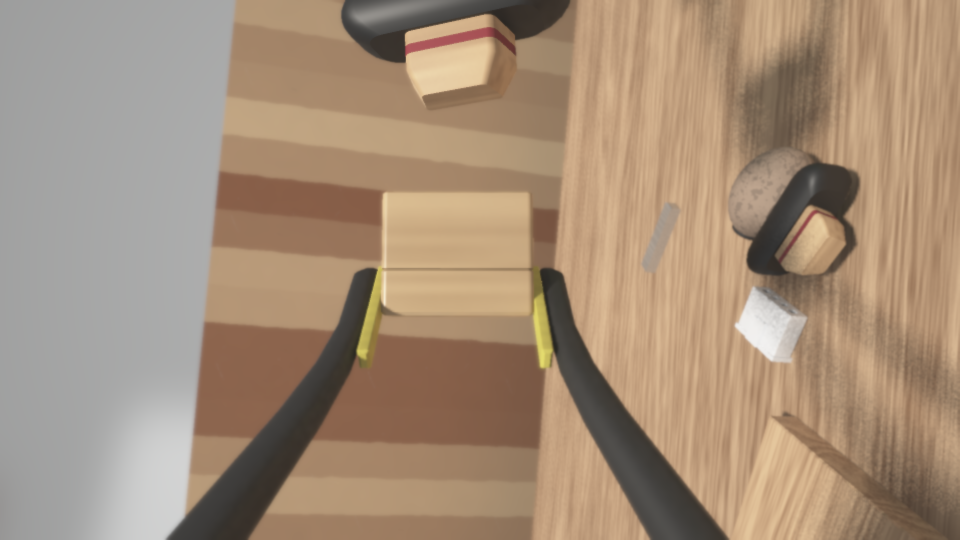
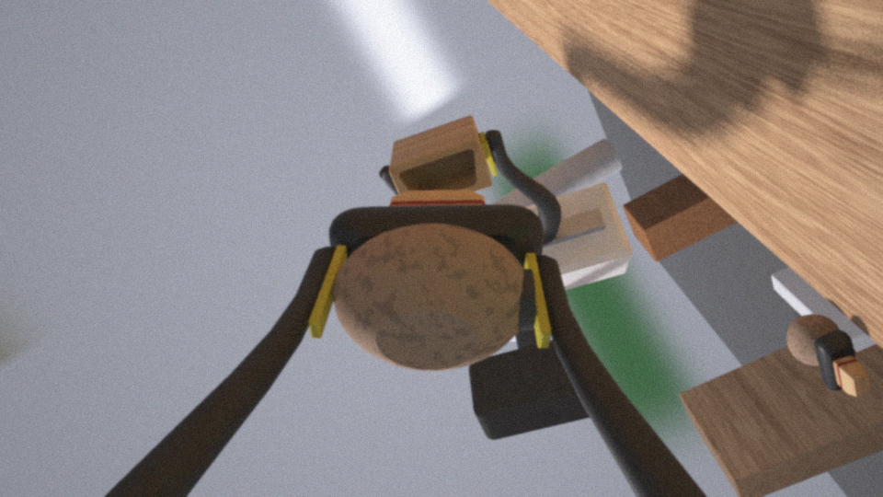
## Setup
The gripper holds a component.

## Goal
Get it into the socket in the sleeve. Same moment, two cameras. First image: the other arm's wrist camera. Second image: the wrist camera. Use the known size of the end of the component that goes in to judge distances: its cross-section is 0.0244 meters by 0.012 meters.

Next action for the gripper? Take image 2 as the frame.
Tilt the component's rear end 3 degrees right, pivoting on its tip. Twist it 17 degrees counterclockwise, as seen from its rear end. Move the component 0.001 m right and 0.003 m away from the camera. Then guide it straight in.
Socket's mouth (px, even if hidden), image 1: (458, 200)
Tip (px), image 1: (459, 97)
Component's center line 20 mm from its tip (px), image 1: (454, 10)
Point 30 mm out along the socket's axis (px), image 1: (459, 62)
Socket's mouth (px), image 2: (441, 177)
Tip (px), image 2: (439, 204)
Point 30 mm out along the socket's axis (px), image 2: (443, 224)
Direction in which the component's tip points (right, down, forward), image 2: [0.03, -0.54, 0.84]
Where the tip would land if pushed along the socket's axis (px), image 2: (438, 170)
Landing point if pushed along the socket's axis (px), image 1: (459, 203)
